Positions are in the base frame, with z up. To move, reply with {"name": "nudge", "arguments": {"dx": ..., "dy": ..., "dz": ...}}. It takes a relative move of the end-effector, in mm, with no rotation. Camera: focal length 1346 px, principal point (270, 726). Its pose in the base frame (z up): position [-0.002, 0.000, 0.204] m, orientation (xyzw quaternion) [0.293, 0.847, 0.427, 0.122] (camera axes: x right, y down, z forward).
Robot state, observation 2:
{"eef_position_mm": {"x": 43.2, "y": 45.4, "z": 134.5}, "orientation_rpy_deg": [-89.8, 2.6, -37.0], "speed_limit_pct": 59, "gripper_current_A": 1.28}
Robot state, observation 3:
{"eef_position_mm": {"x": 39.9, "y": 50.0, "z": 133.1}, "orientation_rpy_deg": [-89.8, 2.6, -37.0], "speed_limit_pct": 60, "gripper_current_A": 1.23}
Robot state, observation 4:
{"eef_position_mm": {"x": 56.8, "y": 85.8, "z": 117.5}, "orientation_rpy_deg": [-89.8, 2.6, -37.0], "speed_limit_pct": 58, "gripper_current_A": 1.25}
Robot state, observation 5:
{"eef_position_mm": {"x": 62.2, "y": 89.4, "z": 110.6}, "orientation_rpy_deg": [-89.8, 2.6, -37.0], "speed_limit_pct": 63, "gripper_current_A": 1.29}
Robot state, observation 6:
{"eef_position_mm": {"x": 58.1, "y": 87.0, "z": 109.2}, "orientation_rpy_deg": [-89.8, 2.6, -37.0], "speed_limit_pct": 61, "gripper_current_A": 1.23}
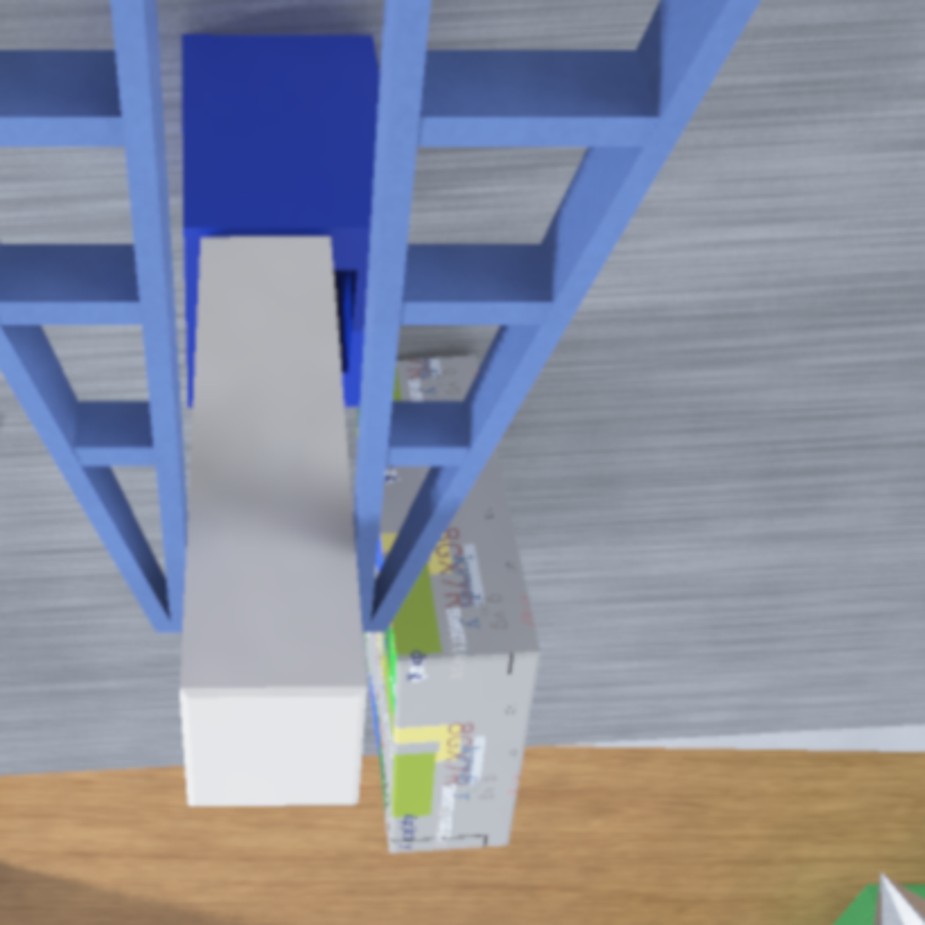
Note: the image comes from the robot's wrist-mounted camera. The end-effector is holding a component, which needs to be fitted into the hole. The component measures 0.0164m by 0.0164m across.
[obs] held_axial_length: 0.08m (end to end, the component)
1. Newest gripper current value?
1.23 A
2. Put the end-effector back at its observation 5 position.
{"name": "nudge", "arguments": {"dx": 4.1, "dy": 2.4, "dz": 1.4}}
